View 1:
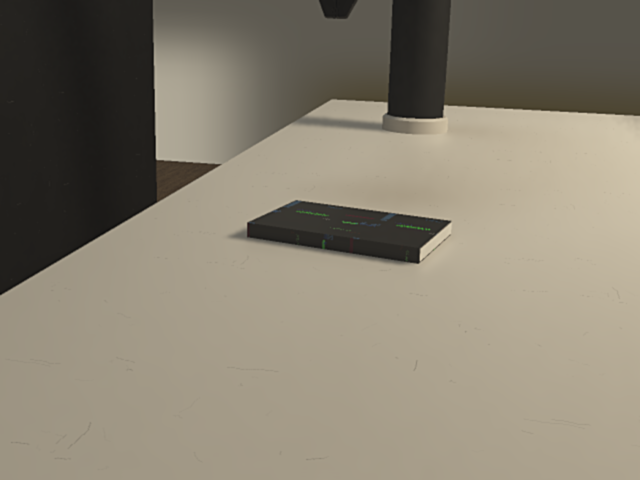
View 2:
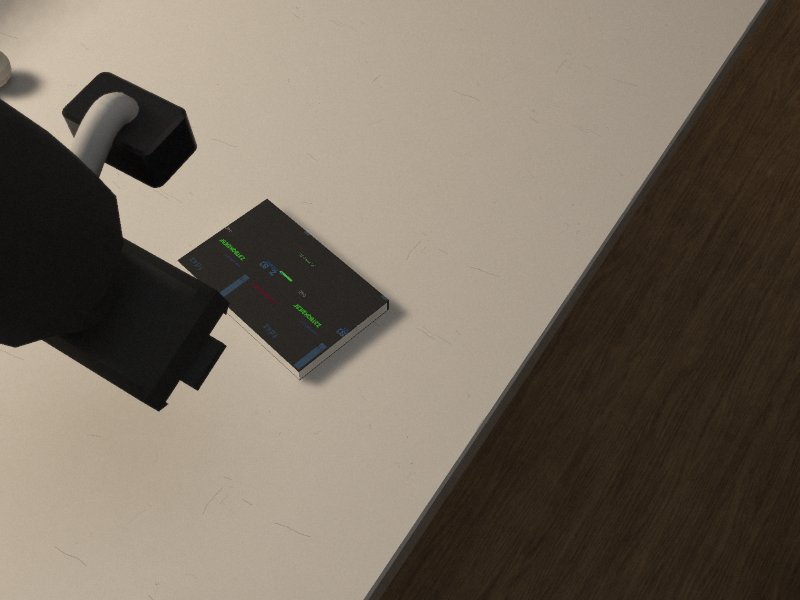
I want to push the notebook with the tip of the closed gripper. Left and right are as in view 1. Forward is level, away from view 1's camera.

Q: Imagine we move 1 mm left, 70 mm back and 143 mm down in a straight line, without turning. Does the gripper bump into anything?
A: No.
